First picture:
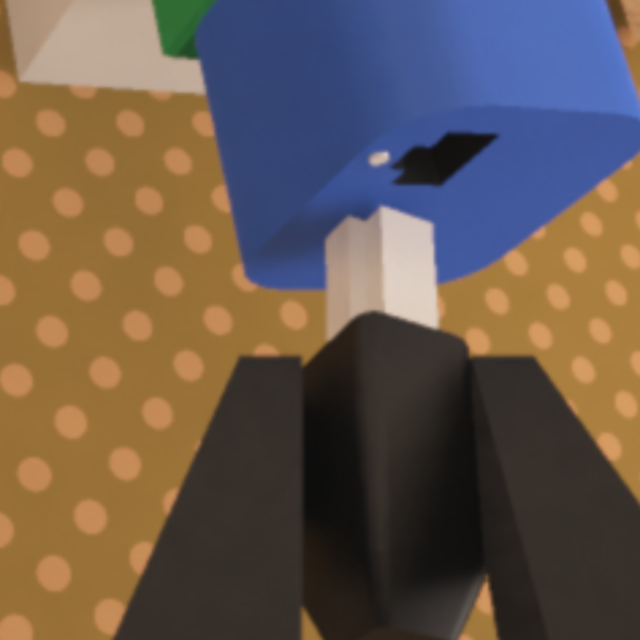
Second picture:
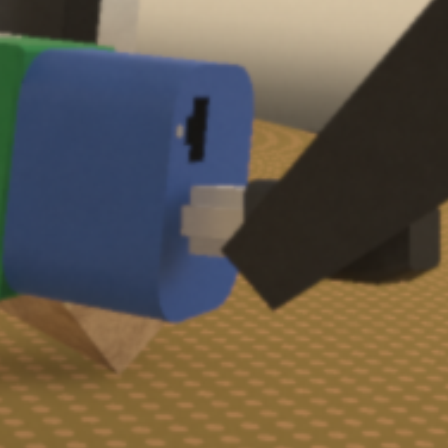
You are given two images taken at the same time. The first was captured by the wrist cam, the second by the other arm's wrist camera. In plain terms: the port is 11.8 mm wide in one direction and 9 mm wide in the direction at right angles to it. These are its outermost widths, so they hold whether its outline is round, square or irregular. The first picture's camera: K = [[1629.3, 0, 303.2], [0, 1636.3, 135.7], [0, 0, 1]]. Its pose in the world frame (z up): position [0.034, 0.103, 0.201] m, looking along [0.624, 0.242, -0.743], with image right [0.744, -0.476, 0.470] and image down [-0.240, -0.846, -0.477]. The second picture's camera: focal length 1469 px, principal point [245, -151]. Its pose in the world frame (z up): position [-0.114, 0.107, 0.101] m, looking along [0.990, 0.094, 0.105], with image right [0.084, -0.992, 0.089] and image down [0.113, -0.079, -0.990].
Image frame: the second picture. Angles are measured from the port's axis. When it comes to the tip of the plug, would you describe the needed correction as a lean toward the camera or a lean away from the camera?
Toward
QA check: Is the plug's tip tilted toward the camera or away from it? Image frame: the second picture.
The tip is tilted 17° away from the camera.
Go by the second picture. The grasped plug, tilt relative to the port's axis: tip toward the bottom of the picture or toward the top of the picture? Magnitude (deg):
4° down
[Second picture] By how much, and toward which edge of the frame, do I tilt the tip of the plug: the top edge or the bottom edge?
4° toward the top edge
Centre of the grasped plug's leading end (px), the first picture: [379, 239]
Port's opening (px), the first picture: [444, 159]
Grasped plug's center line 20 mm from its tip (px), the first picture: [384, 396]
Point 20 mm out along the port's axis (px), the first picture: [494, 336]
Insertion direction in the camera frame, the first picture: [-0.21, -0.88, 0.43]
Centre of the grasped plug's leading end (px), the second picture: [201, 219]
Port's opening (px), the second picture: [198, 129]
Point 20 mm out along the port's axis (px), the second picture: [302, 142]
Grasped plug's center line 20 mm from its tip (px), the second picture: [289, 226]
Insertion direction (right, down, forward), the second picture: [-0.91, -0.04, 0.41]
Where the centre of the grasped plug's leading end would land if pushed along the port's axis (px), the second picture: [192, 217]
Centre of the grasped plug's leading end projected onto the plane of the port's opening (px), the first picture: [375, 224]
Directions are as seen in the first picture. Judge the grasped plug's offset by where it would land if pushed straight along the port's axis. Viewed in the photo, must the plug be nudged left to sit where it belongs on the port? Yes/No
No
